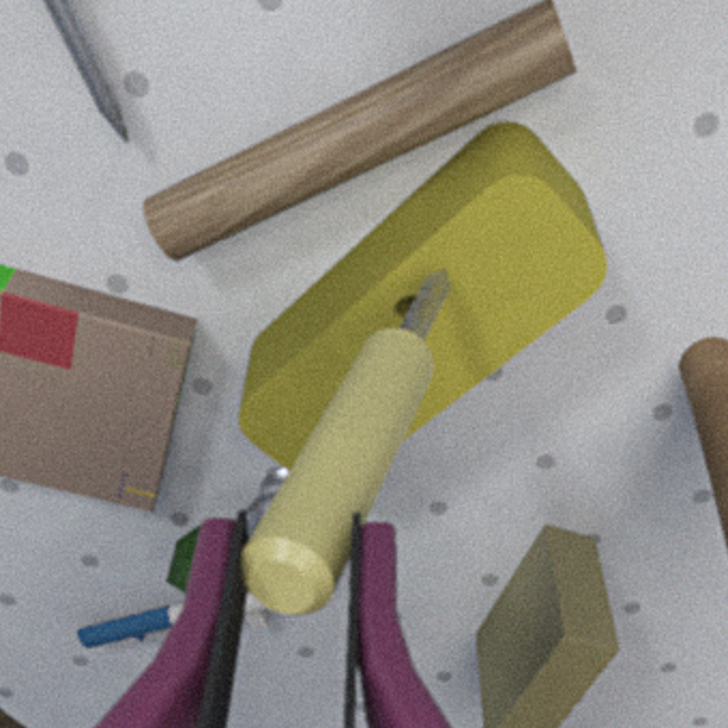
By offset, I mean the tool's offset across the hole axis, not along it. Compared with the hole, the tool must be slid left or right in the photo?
Left

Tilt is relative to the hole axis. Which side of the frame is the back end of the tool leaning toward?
Left

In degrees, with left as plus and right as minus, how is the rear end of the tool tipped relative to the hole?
+14°

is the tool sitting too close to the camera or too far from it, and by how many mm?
too close to the camera, 9.1 mm

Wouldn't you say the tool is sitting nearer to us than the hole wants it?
Yes

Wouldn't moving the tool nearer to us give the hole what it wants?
No

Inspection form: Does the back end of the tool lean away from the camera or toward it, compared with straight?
The back end leans 5° toward the camera.

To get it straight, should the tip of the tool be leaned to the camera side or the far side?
Lean it 5° to the camera side.
